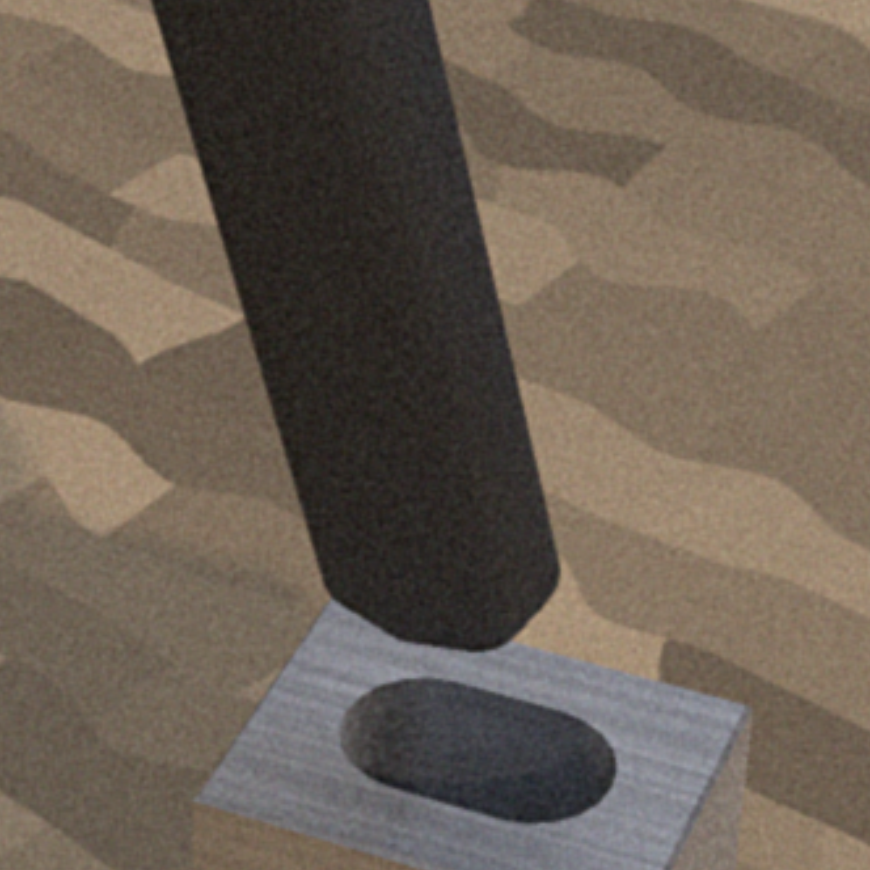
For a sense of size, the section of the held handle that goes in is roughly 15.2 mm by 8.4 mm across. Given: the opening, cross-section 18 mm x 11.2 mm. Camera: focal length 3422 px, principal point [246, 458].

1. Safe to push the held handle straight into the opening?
No. Swing the held handle's tail end 12 degrees to the right and 6 degrees away from the viewer, pivoting on its lower end. Move the held handle 1.9 mm to the right. Then push it straight in.
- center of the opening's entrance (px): [477, 748]
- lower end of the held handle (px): [452, 618]
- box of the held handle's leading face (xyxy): [383, 585, 523, 652]
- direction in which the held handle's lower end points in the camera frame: [0.22, 0.73, 0.64]
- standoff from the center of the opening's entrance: 10.2 mm
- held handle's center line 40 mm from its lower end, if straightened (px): [475, 51]
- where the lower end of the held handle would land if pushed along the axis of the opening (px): [447, 743]
